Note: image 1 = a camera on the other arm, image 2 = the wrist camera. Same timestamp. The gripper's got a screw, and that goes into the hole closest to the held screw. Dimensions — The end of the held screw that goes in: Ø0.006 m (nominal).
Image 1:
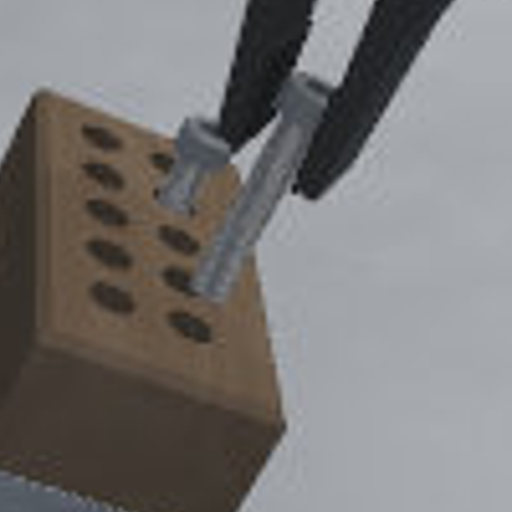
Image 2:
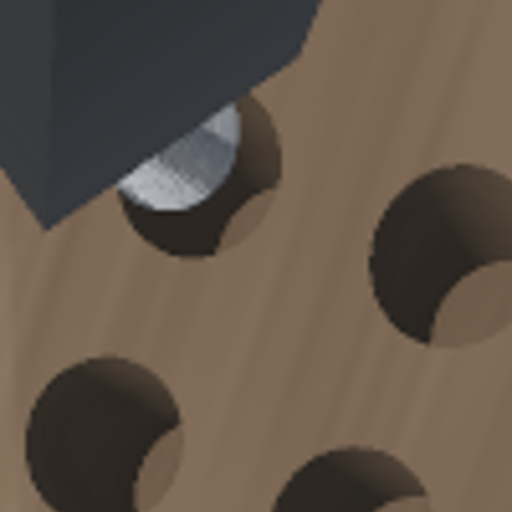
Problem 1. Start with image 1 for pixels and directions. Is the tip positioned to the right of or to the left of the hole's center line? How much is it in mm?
0.4 mm left
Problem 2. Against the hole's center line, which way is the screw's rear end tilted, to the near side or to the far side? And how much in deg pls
0°
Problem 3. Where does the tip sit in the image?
[206, 291]
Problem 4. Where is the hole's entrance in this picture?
[190, 326]
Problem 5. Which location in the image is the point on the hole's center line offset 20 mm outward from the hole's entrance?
[251, 217]
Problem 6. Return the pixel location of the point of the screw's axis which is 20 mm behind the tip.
[268, 180]
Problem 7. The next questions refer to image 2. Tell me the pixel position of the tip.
[172, 138]
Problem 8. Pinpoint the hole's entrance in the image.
[198, 168]
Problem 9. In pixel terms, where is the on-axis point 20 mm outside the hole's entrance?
[81, 43]
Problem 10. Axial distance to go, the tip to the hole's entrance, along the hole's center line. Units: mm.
6.3 mm
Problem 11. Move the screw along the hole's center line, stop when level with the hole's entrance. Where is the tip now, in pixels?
[204, 173]
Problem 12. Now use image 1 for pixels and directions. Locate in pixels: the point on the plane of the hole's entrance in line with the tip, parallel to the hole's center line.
[188, 325]
